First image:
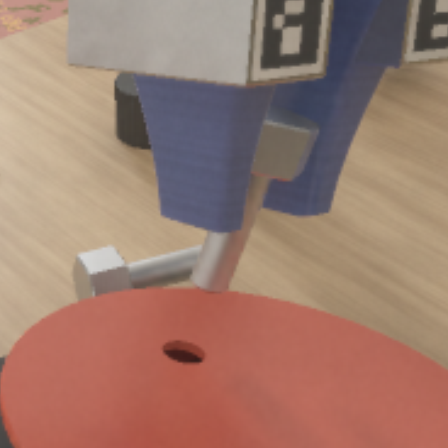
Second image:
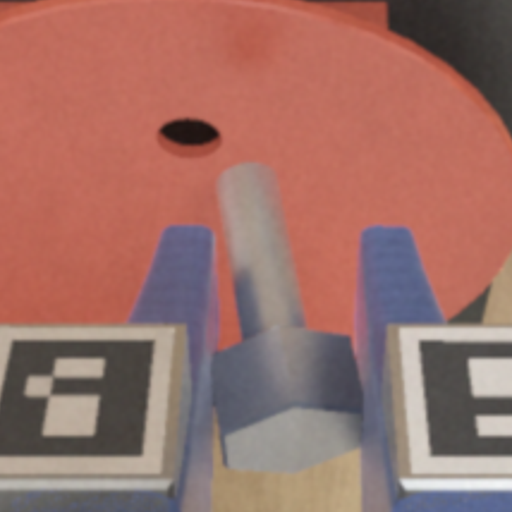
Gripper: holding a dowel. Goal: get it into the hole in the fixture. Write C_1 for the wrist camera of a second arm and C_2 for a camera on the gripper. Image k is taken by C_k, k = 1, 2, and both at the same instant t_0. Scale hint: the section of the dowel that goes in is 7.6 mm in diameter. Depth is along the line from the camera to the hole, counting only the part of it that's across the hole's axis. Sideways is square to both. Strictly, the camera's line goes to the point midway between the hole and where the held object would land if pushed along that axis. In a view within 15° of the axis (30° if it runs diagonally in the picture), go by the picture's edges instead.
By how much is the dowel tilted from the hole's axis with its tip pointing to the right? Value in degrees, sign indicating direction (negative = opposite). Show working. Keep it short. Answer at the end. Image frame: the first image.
Tip at (207, 287)
30 mm back along its center line: (263, 143)
If it were straight, that would be at (243, 144)
The difference has a component of 19.5 px to the right
At about 5.62 px/mm, that's 19.5 / 5.62 = 3.5 mm
Its rear end leans asin(3.5 / 30) = 7° that way, so its tip points to the left
Answer: -7
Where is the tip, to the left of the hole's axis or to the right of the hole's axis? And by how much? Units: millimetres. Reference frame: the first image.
right, 1.3 mm
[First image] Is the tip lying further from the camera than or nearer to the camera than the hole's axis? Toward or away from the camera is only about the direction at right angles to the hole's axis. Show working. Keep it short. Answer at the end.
The first image: tip at (207, 287), hole at (184, 352)
The second image: tip at (245, 176), hole at (189, 138)
Let g be the gap along the axis, d the offset away from the first image's camera, and s the offset to the right in the first image
s ≈ 1.3 mm
In the first image it looks 13.6 mm out along the axis: 0.87 g + 0.5 d = 13.6
In the second image it looks 4.2 mm out along the axis: 0.79 g - 0.47 d + 0.41 s = 4.2
Solving: g = 10.2 mm, d = 9.4 mm
Answer: further
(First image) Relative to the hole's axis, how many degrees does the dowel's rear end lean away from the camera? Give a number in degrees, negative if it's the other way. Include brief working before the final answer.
If it were straight, the dowel would be seen about 64° from end-on
It's seen about 71° from end-on
Its rear end leans 71 - 64 = 7° further from the camera, so its tip points nearer to the camera
Answer: 7
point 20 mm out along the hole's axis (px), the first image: (206, 262)
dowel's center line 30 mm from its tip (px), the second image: (285, 394)
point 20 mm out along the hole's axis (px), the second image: (181, 267)
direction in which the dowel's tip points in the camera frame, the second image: [-0.17, -0.81, 0.55]
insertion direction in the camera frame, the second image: [0.00, -0.82, 0.57]
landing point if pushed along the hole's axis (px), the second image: (247, 111)
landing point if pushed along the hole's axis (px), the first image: (196, 331)
